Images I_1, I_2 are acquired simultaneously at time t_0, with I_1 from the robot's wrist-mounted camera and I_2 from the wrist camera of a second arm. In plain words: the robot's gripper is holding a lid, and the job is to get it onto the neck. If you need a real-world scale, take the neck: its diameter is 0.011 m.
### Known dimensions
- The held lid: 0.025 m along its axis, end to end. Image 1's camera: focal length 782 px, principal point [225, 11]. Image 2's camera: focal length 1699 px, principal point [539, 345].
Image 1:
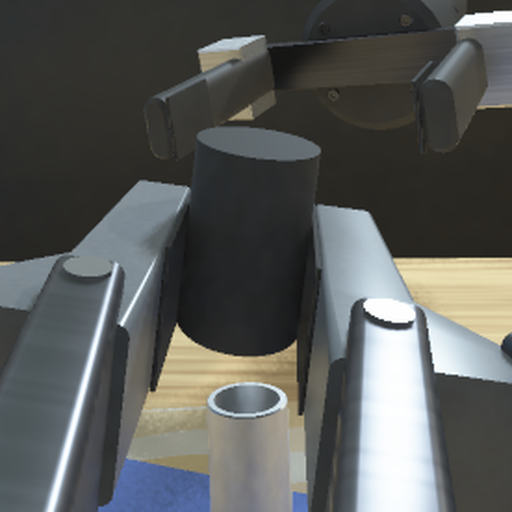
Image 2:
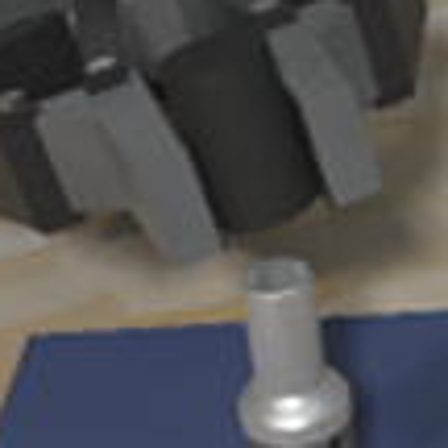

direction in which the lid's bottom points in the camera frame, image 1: [-0.11, 0.99, 0.08]
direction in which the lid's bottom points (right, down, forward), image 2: [0.24, 0.83, 0.50]
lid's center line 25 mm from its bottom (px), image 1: [258, 142]
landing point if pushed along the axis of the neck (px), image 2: [276, 267]
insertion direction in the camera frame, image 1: [0.04, 1.00, -0.06]
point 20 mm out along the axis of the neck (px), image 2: [258, 157]
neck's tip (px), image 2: [275, 275]
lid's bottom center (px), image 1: [237, 325]
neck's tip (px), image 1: [246, 398]

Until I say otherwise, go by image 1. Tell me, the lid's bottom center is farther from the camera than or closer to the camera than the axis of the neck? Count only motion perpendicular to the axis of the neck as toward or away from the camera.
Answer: closer

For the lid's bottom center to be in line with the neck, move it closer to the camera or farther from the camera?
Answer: farther

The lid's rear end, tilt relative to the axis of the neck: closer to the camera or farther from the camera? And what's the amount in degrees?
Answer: closer, 8°

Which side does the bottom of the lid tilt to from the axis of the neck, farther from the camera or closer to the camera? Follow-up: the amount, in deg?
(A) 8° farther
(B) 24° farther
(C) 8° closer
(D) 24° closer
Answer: A
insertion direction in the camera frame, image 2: [0.04, 0.83, 0.56]

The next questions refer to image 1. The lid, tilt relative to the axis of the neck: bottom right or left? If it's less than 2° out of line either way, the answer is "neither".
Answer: left

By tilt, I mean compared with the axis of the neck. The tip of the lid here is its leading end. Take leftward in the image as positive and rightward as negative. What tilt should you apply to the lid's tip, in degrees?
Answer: -9°
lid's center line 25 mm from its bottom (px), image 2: [211, 52]
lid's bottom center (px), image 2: [267, 207]

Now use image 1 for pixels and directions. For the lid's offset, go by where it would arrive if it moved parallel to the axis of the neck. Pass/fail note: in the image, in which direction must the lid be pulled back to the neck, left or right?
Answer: Right

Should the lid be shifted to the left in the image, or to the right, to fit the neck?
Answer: It should be shifted to the right.
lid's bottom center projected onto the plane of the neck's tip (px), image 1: [240, 406]

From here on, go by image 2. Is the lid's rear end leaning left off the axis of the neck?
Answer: yes

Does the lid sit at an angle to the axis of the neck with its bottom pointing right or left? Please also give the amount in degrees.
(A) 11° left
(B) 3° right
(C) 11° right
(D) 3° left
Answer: C
